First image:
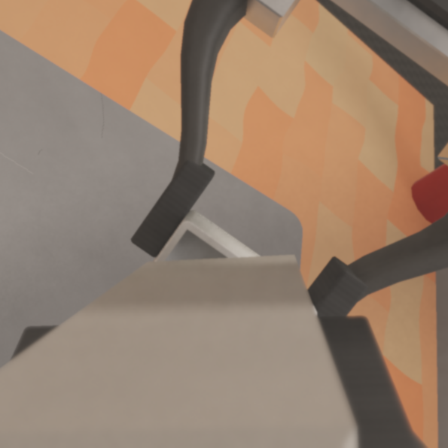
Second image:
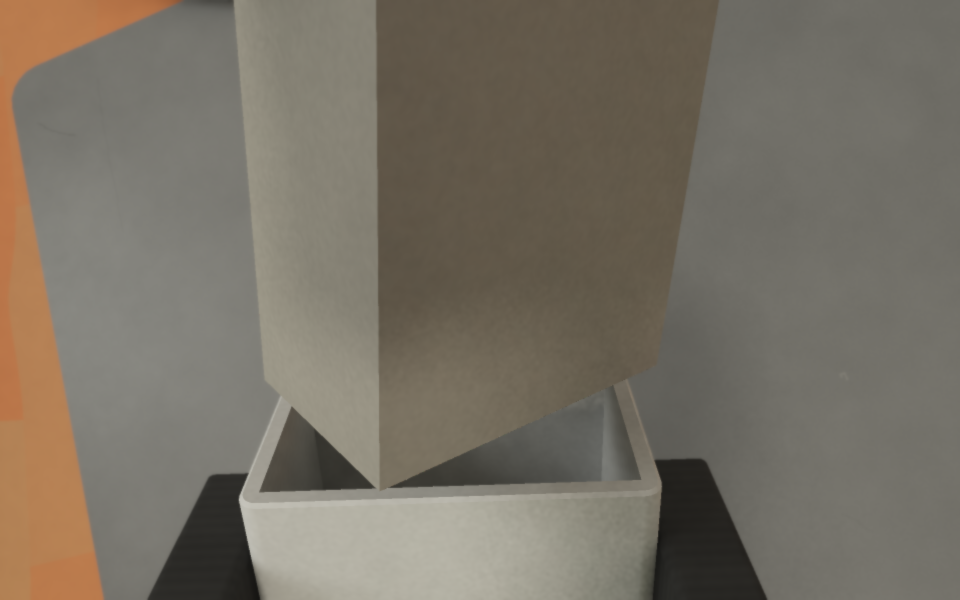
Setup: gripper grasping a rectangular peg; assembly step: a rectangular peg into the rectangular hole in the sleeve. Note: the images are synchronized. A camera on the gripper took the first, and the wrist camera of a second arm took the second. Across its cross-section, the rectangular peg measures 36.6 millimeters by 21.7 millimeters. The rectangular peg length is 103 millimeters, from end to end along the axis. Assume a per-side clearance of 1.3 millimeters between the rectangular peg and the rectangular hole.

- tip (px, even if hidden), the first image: (223, 300)
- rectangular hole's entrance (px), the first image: (221, 308)
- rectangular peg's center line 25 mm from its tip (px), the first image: (214, 325)
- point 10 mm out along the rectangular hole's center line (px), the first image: (221, 319)
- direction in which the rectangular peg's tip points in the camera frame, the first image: [0.11, -0.08, 0.99]
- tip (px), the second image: (467, 381)
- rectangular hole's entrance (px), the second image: (452, 418)
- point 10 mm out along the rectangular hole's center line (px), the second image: (448, 343)
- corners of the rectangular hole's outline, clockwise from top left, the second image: (305, 370), (605, 360), (641, 479), (258, 492)
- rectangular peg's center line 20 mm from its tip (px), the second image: (476, 206)
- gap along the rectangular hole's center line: 7.2 mm
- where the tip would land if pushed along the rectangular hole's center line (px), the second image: (470, 436)
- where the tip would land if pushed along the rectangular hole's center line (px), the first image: (223, 293)
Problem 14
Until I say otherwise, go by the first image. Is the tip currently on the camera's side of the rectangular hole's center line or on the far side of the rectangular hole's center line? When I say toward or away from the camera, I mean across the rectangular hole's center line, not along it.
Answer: camera's side
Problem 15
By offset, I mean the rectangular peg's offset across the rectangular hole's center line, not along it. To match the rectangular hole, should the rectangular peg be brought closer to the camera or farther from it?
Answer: Farther
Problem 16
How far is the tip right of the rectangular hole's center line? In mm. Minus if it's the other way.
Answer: 0.3
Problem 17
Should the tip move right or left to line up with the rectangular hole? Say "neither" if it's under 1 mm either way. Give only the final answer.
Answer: neither
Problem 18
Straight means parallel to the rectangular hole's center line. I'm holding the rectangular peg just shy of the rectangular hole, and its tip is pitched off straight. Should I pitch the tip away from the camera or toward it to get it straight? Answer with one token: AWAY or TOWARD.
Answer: TOWARD
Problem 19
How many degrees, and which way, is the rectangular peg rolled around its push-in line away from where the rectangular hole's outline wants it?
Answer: 39° counterclockwise.
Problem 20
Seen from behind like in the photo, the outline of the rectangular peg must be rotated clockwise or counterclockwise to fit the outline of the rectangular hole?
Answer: clockwise
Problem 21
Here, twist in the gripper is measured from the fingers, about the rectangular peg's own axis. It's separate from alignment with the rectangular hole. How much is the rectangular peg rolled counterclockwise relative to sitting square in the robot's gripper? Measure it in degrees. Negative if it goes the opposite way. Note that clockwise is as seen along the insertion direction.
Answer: 1
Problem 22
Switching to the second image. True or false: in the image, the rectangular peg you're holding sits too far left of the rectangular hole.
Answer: False
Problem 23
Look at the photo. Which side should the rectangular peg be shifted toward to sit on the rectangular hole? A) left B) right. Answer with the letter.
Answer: A
